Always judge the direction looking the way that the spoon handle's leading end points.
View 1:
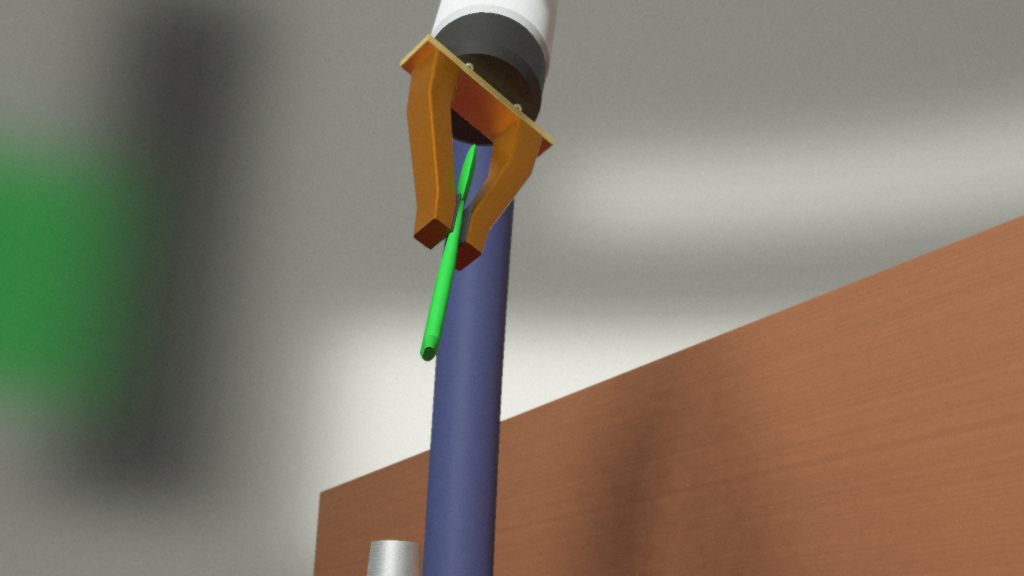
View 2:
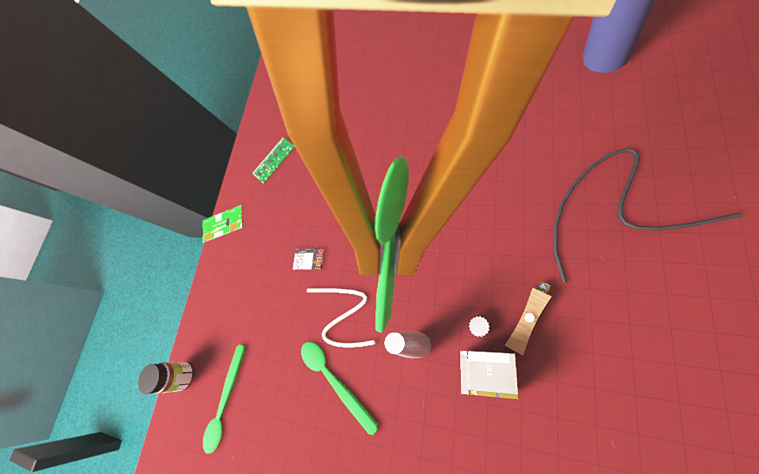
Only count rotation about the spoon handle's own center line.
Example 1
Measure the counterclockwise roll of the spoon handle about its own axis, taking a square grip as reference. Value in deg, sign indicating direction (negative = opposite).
-28
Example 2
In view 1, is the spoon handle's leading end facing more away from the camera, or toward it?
toward
